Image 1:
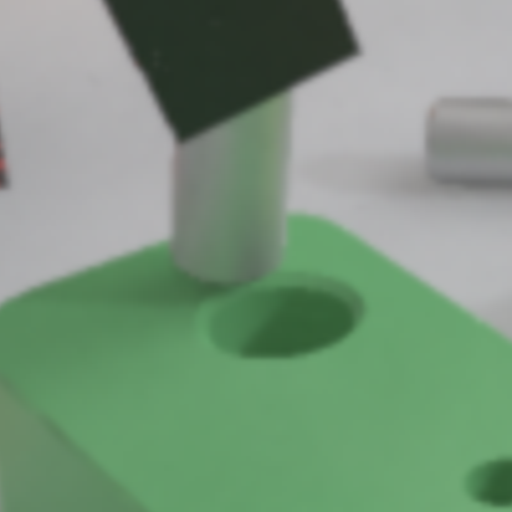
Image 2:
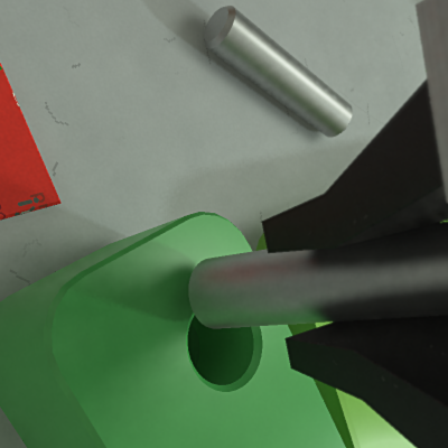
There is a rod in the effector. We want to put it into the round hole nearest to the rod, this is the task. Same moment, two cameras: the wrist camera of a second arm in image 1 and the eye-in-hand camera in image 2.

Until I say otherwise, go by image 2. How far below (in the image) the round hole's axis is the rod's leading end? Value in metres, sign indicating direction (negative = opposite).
-0.0099
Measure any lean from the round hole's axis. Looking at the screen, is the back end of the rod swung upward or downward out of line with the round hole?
downward
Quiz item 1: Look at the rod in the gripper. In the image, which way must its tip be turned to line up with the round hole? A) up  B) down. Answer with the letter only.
B
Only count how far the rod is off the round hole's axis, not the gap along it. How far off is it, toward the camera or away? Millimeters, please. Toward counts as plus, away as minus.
+4.7 mm
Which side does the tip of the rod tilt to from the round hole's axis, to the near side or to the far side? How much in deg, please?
7.7° to the near side
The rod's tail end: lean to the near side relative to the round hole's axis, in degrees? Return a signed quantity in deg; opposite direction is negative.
-7.7
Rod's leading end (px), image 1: (227, 262)
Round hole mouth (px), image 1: (280, 314)
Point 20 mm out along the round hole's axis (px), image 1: (263, 161)
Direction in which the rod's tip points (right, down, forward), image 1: [-0.09, 0.84, 0.53]
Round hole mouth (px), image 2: (226, 341)
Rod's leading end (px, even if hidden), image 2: (208, 293)
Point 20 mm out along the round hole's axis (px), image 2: (299, 333)
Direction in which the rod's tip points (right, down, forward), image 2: [-0.83, 0.09, 0.55]
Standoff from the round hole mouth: 0.0025 m
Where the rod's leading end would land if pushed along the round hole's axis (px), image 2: (200, 295)
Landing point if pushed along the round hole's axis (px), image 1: (229, 280)
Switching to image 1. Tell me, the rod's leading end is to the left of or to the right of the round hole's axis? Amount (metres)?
0.0055 m left
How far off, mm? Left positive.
5.5 mm
